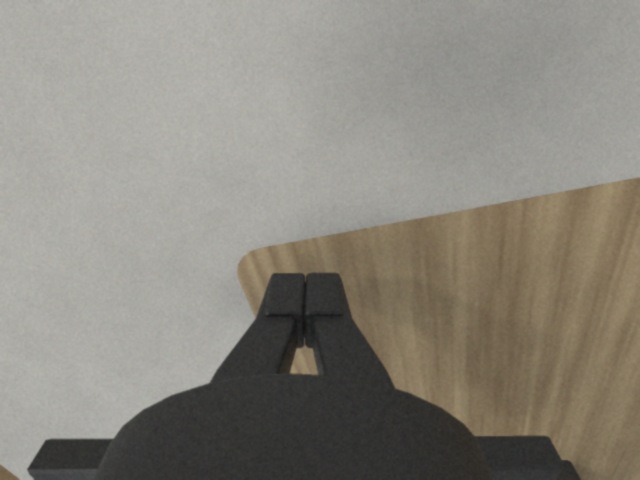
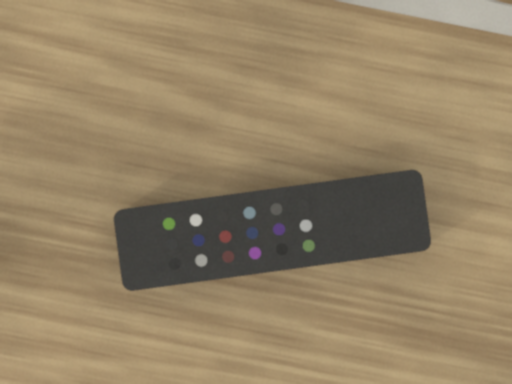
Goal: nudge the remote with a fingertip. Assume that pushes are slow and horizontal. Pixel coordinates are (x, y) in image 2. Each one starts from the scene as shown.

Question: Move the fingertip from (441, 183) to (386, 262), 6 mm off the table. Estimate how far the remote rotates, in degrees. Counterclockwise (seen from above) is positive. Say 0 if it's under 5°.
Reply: -20

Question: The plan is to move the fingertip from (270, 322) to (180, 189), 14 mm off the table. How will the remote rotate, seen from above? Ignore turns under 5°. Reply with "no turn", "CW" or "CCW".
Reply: CW

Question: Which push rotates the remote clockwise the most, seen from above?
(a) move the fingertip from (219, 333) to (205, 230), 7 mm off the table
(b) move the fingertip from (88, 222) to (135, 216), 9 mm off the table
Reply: (a)

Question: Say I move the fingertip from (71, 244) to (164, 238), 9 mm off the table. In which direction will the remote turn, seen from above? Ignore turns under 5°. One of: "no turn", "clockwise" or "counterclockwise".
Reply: no turn

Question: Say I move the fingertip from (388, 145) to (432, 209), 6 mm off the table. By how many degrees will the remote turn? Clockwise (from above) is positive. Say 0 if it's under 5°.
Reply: 16

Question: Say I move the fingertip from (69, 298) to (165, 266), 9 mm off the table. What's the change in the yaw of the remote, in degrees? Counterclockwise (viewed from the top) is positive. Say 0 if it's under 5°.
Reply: 0
